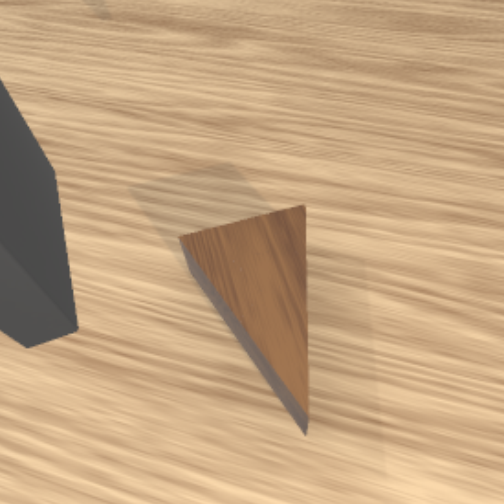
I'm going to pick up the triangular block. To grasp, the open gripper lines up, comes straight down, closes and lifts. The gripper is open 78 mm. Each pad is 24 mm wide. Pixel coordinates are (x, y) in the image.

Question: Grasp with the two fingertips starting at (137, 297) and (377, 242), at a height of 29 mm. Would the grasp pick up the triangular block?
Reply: No
